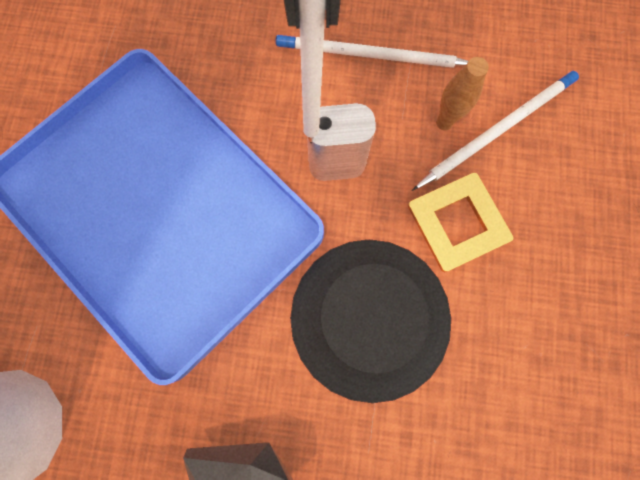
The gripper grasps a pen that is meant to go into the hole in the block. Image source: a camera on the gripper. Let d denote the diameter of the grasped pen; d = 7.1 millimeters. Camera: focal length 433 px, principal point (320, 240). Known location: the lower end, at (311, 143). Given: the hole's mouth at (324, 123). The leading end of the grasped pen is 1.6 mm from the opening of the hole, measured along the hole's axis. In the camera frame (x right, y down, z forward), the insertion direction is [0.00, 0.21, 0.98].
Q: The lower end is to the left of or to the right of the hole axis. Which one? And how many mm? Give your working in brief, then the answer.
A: Lower end at (311, 143), hole at (324, 123)
Gap along the axis ≈ 1.6 mm
Pushed straight in, it lands at (311, 144)
Its miss has a component of 13.7 px left
Scale that way ≈ 1.99 px/mm
Offset = 13.7 / 1.99 = 6.9 mm
=> 6.9 mm left
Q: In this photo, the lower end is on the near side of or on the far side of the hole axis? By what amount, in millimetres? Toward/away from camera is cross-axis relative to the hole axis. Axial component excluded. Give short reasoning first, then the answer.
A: Lower end at (311, 143), hole at (324, 123)
Gap along the axis ≈ 1.6 mm
Pushed straight in, it lands at (311, 144)
Its miss has a component of 21.0 px to the near side
Scale that way ≈ 1.84 px/mm
Offset = 21.0 / 1.84 = 11.4 mm
=> 11.4 mm to the near side
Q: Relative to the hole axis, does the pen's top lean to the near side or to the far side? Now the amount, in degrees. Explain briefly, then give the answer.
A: Lower end at (311, 143)
50 mm back along its center line: (311, 95)
If it were straight, that would be at (308, 87)
The difference has a component of 7.5 px to the near side
At about 2.37 px/mm, that's 7.5 / 2.37 = 3.2 mm
Its top leans asin(3.2 / 50) = 4° that way, so its lower end points to the far side
=> 4° to the near side
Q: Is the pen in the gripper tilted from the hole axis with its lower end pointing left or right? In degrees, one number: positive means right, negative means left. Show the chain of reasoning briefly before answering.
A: Lower end at (311, 143)
50 mm back along its center line: (311, 95)
If it were straight, that would be at (308, 87)
The difference has a component of 3.1 px right
At about 2.61 px/mm, that's 3.1 / 2.61 = 1.2 mm
Its top leans asin(1.2 / 50) = 1° that way, so its lower end points left
=> -1
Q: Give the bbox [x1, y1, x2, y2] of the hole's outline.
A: [317, 116, 332, 130]
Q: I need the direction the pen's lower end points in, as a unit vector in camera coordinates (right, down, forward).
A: [-0.02, 0.14, 0.99]
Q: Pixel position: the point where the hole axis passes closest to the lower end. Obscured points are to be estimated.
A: (324, 121)
